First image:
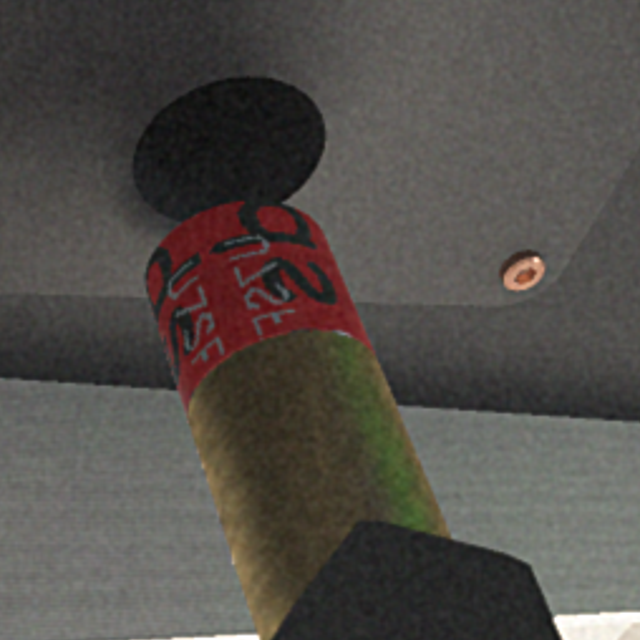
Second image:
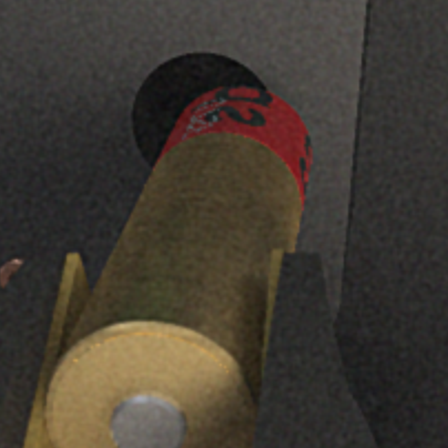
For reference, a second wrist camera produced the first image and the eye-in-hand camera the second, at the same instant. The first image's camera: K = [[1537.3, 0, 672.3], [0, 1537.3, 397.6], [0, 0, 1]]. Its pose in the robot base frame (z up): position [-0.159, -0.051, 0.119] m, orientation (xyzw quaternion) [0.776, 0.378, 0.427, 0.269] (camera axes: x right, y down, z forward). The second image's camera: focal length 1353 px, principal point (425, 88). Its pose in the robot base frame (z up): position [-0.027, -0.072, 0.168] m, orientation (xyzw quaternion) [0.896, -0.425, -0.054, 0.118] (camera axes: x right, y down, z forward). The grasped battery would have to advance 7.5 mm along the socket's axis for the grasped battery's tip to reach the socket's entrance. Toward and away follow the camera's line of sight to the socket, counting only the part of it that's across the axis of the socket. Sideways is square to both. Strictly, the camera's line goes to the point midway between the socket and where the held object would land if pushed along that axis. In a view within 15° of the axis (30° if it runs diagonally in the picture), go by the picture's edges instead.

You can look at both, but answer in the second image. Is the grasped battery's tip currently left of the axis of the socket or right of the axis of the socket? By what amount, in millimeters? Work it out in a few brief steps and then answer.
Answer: Tip at (241, 151), socket at (204, 122)
Gap along the axis ≈ 7.5 mm
Pushed straight in, it lands at (250, 130)
Its miss has a component of 45.1 px right
Scale that way ≈ 9.45 px/mm
Offset = 45.1 / 9.45 = 4.8 mm
So: 4.8 mm right
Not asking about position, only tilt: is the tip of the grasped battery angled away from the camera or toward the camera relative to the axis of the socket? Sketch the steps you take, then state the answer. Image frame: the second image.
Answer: If it were straight, the grasped battery would be seen about 19° from end-on
It's seen about 22° from end-on
Its tail end leans 22 - 19 = 3° away from the camera, so its tip points toward the camera
So: Toward
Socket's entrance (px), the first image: (232, 154)
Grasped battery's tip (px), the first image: (237, 264)
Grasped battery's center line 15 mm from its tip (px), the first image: (290, 408)
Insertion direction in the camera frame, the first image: [-0.46, -0.74, 0.49]
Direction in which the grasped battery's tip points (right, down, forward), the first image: [-0.41, -0.75, 0.52]
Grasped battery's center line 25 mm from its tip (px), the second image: (205, 257)
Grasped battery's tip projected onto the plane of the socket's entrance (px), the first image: (207, 200)
